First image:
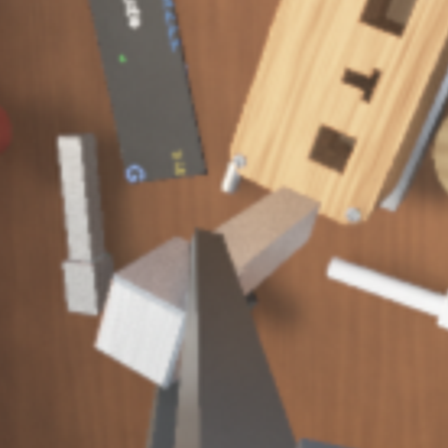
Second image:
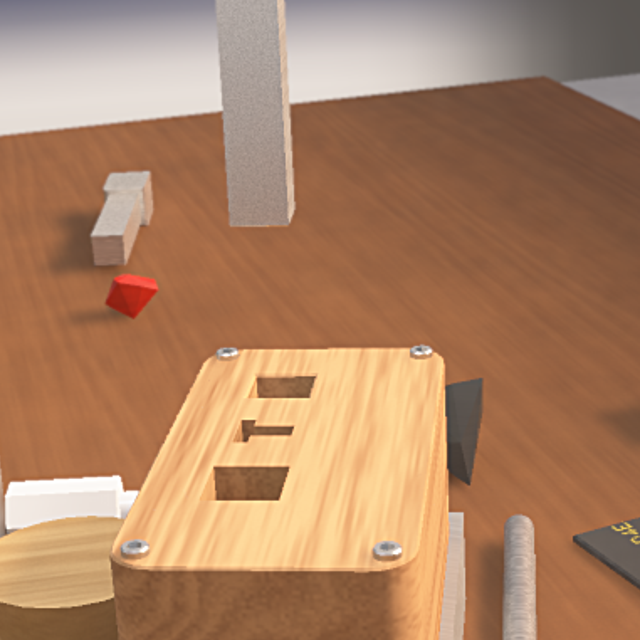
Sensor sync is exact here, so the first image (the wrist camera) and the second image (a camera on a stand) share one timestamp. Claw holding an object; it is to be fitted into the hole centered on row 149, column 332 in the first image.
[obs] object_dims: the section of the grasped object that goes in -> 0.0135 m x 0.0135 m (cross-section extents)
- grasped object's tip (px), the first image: (296, 212)
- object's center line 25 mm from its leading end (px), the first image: (266, 235)
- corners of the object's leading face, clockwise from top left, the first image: (283, 185), (322, 202), (308, 239), (271, 222)
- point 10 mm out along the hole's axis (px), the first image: (323, 155)
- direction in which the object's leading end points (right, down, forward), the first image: [0.46, -0.22, 0.86]
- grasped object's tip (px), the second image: (262, 218)
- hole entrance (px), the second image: (281, 385)
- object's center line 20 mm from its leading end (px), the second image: (257, 133)
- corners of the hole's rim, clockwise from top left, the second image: (256, 374), (315, 374), (308, 397), (246, 397)
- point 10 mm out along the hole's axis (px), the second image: (278, 344)
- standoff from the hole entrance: 36 mm
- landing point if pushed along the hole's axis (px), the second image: (272, 365)
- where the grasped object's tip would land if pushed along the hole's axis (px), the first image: (329, 186)
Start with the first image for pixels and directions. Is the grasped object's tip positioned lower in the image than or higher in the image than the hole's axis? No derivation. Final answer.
lower
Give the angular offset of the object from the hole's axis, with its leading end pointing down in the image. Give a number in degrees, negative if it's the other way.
-0.3
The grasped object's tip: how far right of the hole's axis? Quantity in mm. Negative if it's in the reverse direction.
0
